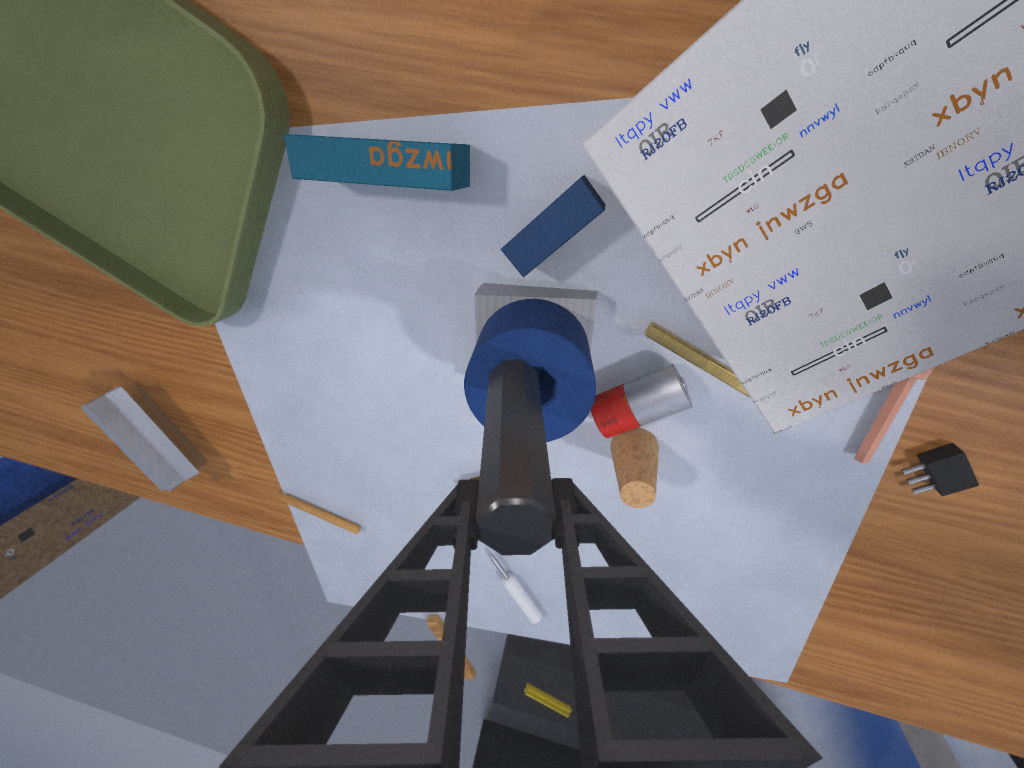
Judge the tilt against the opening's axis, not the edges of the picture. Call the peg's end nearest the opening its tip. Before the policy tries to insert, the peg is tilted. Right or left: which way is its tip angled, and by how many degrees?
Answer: Left, 5 degrees
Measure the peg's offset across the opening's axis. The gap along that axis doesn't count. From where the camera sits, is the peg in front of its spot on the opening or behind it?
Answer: in front
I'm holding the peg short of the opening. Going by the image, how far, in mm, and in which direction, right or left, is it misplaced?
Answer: 8.1 mm, left
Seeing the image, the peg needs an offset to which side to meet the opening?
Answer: The right
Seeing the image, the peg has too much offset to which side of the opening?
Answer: The left
